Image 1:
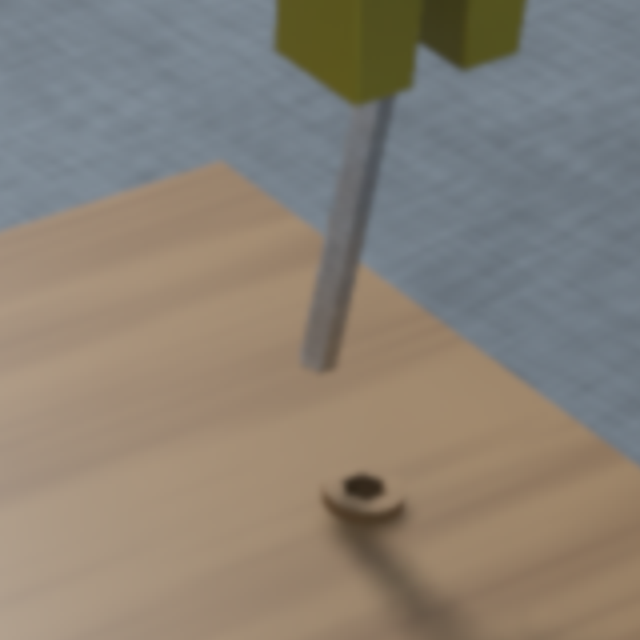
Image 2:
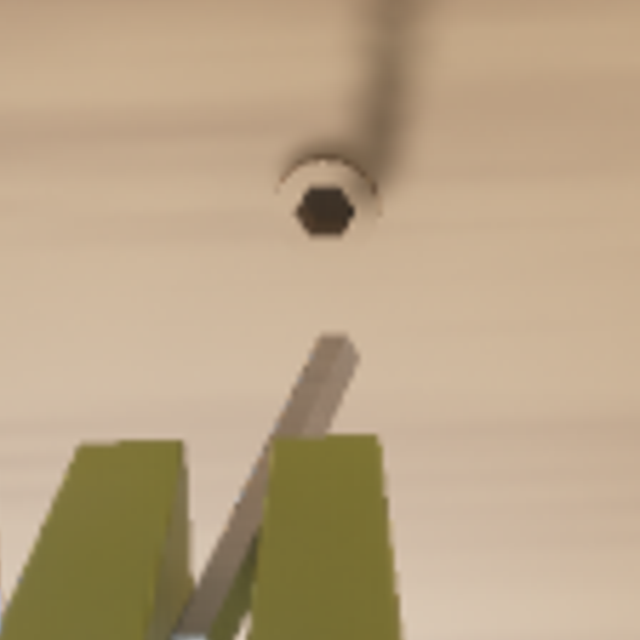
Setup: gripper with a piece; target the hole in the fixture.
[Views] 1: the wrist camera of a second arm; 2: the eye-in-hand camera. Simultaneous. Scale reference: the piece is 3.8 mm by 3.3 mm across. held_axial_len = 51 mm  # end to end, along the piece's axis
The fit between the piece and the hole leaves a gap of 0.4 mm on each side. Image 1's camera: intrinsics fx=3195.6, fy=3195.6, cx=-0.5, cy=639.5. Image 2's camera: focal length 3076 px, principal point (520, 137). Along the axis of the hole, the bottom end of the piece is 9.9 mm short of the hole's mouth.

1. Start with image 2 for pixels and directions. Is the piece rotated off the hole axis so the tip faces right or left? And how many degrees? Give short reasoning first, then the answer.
Tip at (335, 355)
30 mm back along its center line: (259, 518)
If it were straight, that would be at (306, 524)
The difference has a component of 47.9 px left
At about 16.16 px/mm, that's 47.9 / 16.16 = 3.0 mm
Its back end leans asin(3.0 / 30) = 6° that way, so its tip points right
Answer: right, 6 degrees
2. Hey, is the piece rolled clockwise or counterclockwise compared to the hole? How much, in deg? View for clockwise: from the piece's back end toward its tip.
Hard to tell from this view: somewhere between 9 degrees clockwise and 19 degrees counterclockwise. I'd look again from closer, or from another side.
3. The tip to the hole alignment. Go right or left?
left
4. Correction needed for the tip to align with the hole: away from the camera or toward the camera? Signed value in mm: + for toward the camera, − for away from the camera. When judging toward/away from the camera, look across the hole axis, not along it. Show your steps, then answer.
Image 2: tip at (335, 355), hole at (325, 212)
Image 1: tip at (317, 364), hole at (364, 487)
Let g be the gap along the axis, d the offset away from image 2's camera, and s the offset to the right in image 2
s ≈ 2.6 mm
In image 2 it looks 9.9 mm out along the axis: 0.31 g + 0.95 d - 0.02 s = 9.9
In image 1 it looks 10.9 mm out along the axis: 0.82 g + 0.5 d - 0.29 s = 10.9
Solving: g = 9.8 mm, d = 7.3 mm
Answer: 7.3
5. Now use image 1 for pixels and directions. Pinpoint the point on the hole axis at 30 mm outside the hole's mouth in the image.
(400, 214)
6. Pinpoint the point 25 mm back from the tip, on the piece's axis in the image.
(368, 127)
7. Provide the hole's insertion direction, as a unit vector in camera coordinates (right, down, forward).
[-0.03, 0.78, 0.62]
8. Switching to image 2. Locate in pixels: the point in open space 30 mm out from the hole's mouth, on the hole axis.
(296, 353)
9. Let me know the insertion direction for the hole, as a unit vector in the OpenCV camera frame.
[0.00, -0.28, 0.96]
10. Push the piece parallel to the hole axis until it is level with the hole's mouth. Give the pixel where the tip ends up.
(342, 309)
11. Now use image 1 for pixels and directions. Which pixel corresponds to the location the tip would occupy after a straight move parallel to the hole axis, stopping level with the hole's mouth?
(307, 450)
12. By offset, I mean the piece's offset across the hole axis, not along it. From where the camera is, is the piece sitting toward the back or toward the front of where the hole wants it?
back
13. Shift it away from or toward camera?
Toward
